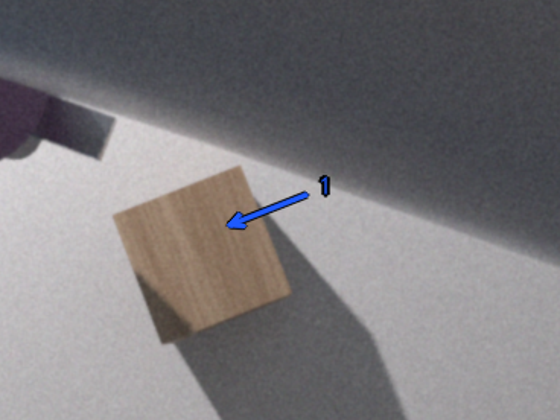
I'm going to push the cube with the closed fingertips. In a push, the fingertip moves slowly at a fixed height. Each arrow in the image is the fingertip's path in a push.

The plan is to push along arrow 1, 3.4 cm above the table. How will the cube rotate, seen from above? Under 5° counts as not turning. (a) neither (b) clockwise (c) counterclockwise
c
